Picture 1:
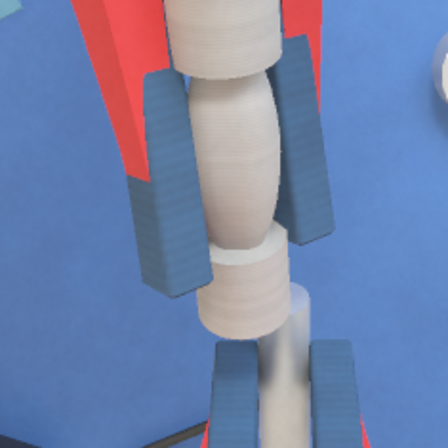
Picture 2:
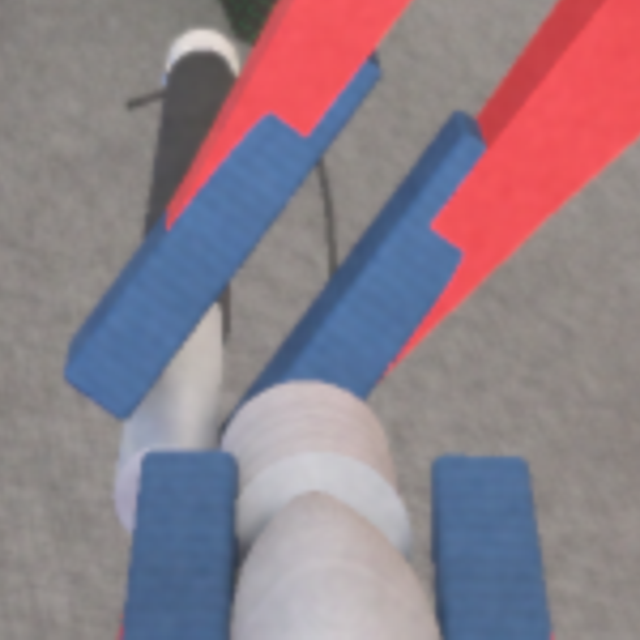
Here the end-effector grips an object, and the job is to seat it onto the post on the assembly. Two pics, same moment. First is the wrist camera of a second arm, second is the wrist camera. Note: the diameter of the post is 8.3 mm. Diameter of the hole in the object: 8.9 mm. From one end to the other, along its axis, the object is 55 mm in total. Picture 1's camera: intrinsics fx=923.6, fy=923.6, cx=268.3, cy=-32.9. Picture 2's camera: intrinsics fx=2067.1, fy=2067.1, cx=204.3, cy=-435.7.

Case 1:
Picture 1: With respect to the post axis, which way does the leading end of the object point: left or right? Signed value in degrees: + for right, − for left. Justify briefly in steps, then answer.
Leading end at (244, 308)
30 mm back along its center line: (231, 125)
If it were straight, that would be at (239, 120)
The difference has a component of 8.8 px left
At about 7.44 px/mm, that's 8.8 / 7.44 = 1.2 mm
Its tail end leans asin(1.2 / 30) = 2° that way, so its leading end points right
Answer: 2

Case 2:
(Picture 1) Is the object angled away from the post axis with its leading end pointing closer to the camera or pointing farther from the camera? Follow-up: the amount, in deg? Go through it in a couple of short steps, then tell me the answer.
If it were straight, the object would be seen about 52° from end-on
It's seen about 50° from end-on
Its tail end leans 52 - 50 = 2° closer to the camera, so its leading end points farther from the camera
Answer: 2° farther

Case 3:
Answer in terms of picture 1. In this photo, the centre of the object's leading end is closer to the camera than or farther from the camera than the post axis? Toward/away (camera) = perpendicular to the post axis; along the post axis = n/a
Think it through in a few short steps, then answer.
Picture 1: leading end at (244, 308), post at (283, 297)
Picture 2: leading end at (303, 465), post at (165, 496)
Let g be the gap along the axis, d the offset away from picture 1's camera, and s the offset to the right in picture 1
s ≈ -5.8 mm
In picture 1 it looks -1.4 mm out along the axis: 0.8 g + 0.6 d + 0.01 s = -1.4
In picture 2 it looks 10.4 mm across the axis (right is positive): -0.5 d - 0.87 s = 10.4
Solving: g = 6.4 mm, d = -10.7 mm
Answer: Closer
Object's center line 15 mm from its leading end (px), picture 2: (321, 562)
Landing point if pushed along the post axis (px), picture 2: (301, 428)
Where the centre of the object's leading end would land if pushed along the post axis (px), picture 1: (245, 345)
